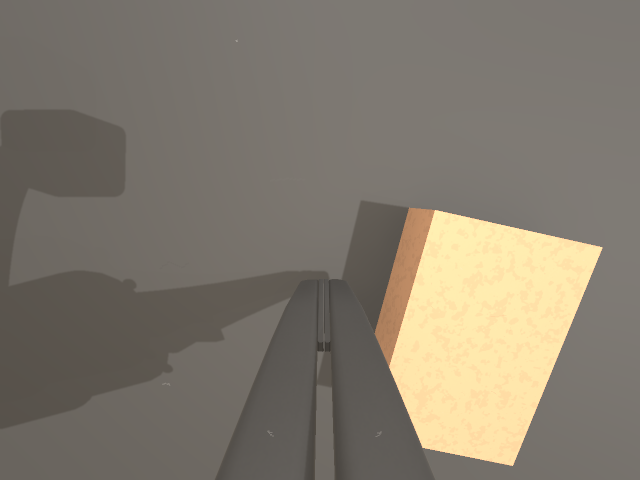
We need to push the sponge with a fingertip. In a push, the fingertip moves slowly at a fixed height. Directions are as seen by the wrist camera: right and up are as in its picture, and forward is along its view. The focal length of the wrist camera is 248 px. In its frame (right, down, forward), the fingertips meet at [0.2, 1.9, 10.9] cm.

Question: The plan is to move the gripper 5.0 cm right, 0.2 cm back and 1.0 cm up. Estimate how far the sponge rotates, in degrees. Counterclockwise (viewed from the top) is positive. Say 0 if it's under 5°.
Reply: -30
